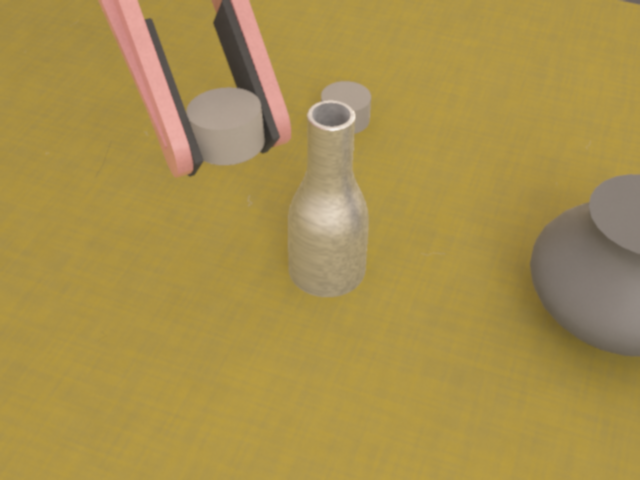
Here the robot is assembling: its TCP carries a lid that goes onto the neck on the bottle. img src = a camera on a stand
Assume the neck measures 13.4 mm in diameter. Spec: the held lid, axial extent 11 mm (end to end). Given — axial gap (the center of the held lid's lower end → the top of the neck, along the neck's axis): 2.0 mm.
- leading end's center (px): (228, 143)
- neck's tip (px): (331, 114)
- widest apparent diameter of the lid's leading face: 72 px
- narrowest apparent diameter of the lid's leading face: 42 px
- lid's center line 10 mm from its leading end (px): (224, 112)
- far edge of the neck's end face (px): (330, 100)
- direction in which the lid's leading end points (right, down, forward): [0.04, 0.74, 0.67]
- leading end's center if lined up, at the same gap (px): (331, 108)
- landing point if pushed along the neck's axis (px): (229, 149)

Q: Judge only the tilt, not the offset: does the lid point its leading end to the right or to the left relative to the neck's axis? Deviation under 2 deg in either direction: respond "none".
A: right

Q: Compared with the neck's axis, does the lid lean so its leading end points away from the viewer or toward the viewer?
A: toward

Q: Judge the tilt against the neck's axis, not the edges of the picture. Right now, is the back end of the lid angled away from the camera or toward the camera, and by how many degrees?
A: Away from the camera, 4 degrees

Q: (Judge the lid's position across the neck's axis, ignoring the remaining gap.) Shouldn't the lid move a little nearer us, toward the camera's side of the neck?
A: No
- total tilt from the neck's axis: 5 deg
